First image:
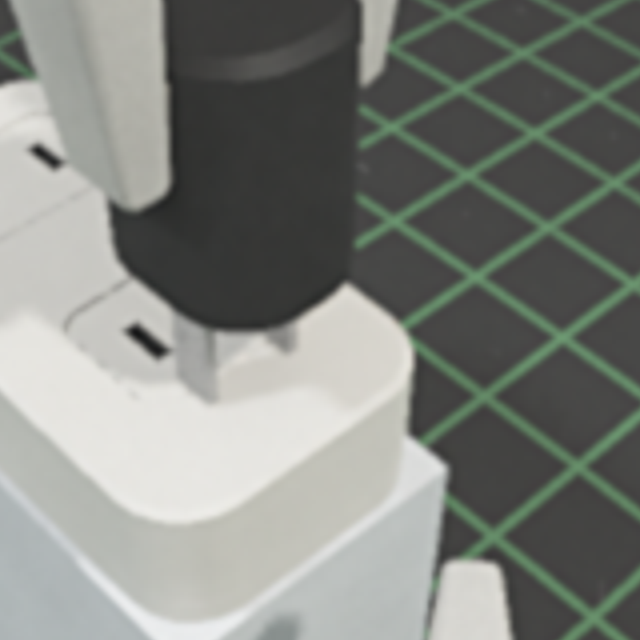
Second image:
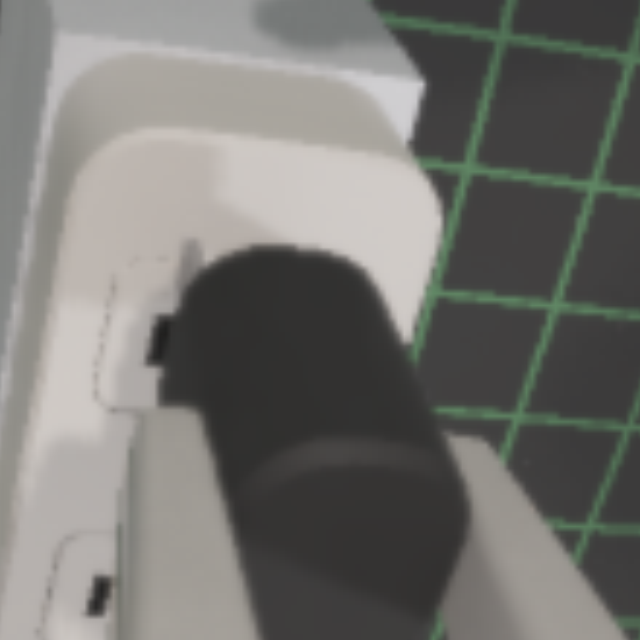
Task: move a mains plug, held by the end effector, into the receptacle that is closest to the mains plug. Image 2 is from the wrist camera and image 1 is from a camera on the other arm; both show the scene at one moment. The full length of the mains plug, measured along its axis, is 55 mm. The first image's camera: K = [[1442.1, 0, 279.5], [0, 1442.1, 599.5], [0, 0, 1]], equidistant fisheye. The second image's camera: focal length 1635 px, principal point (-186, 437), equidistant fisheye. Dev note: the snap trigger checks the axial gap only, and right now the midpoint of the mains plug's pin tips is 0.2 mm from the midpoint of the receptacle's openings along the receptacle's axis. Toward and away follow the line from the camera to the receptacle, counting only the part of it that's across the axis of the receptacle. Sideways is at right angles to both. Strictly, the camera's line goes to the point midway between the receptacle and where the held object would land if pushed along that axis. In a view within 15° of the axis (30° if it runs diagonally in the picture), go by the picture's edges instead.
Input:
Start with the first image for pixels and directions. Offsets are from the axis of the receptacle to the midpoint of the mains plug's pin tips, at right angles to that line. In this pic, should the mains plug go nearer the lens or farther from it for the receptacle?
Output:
Farther

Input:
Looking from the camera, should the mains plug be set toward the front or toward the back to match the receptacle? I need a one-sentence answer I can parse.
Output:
It should be set toward the back.

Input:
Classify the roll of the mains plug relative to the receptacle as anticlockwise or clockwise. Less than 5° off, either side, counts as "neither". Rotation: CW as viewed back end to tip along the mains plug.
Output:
neither
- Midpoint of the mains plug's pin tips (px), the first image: (237, 365)
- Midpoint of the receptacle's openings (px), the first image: (186, 316)
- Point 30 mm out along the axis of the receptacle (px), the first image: (171, 131)
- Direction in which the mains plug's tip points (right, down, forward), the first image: [0.01, 0.56, 0.83]
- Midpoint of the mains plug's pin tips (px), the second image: (239, 266)
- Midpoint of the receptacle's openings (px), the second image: (212, 346)
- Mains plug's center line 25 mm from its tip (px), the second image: (279, 388)
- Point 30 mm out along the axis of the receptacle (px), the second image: (254, 502)
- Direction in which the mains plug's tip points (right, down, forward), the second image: [0.05, -0.58, 0.81]
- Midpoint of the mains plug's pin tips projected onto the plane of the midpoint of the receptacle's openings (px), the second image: (239, 266)
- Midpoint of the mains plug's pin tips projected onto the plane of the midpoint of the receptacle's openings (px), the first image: (237, 366)
